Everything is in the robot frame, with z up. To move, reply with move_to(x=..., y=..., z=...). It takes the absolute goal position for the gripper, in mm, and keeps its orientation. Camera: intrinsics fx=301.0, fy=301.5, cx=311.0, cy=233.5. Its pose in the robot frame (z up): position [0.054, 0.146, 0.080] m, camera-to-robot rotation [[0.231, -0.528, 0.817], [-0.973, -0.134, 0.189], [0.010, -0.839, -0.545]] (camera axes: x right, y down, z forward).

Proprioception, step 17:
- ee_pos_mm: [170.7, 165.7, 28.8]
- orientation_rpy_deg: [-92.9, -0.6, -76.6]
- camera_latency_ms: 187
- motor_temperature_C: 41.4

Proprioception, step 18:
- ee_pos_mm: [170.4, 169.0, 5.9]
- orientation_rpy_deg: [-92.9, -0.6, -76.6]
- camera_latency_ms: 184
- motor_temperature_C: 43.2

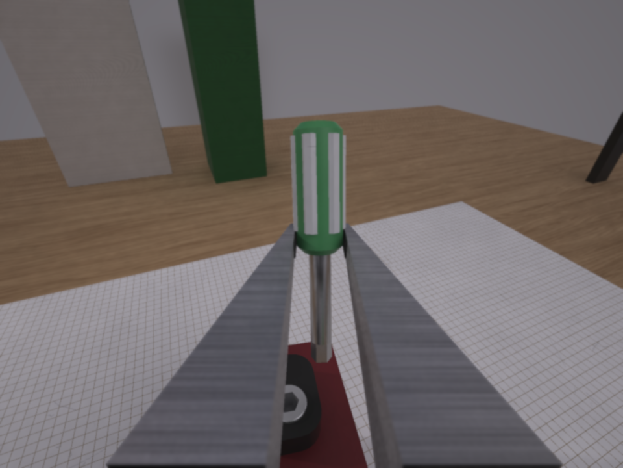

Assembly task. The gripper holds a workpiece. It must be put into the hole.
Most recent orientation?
[-92.9, -0.6, -76.6]

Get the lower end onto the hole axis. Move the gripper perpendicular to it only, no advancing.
move_to(x=155.5, y=181.7, z=5.9)

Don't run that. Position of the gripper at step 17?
[170.7, 165.7, 28.8]
